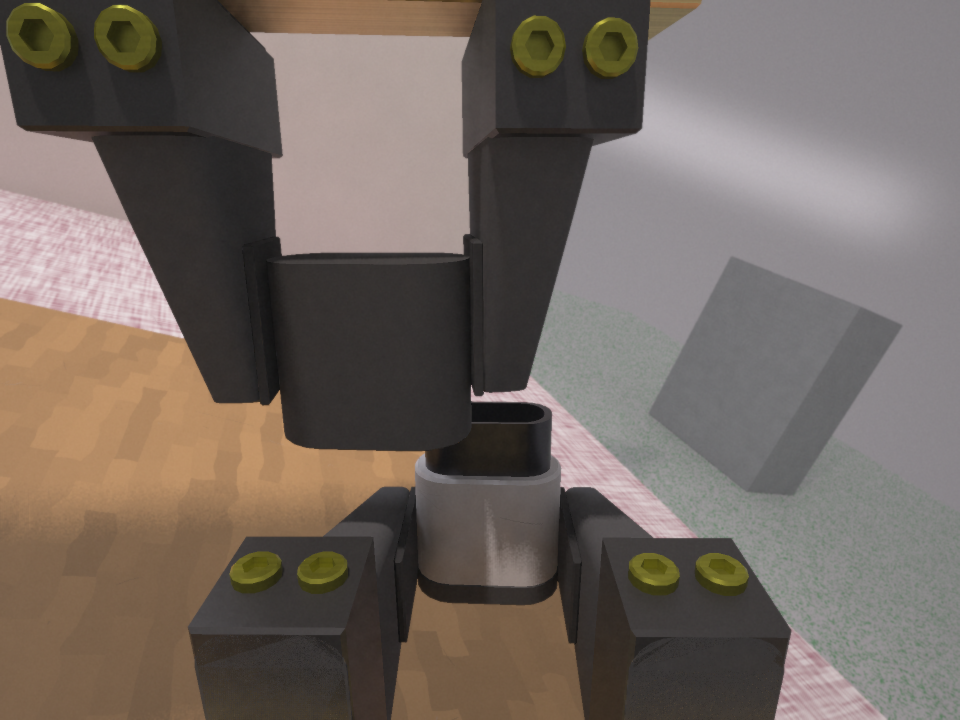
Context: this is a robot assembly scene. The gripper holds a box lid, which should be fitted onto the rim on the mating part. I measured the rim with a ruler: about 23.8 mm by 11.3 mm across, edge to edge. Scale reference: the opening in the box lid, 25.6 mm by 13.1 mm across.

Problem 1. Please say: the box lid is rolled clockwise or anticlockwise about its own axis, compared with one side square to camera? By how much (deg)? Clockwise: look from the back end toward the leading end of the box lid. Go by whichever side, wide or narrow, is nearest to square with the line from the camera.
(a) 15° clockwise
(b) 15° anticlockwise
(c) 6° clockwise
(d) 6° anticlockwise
a

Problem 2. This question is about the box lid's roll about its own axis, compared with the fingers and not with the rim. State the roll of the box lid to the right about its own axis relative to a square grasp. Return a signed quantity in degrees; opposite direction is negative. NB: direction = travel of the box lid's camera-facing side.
-11

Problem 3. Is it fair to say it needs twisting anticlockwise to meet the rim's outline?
Yes

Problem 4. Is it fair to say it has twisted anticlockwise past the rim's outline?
No

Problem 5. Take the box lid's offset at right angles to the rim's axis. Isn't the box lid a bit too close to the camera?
Yes

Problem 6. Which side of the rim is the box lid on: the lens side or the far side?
the lens side

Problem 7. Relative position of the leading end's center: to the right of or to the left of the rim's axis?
left

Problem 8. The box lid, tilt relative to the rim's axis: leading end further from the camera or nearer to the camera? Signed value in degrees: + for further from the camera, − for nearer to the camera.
0

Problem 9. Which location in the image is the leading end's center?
(379, 428)

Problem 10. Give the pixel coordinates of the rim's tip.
(487, 411)

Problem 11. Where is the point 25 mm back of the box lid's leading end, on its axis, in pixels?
(370, 276)

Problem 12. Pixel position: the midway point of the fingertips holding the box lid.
(377, 383)

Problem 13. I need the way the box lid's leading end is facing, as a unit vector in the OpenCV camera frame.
[0.01, 0.96, 0.27]

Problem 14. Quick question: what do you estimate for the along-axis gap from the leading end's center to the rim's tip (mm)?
2.0 mm

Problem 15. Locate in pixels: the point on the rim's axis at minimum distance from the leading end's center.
(487, 401)

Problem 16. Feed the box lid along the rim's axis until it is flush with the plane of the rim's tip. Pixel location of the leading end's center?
(379, 439)
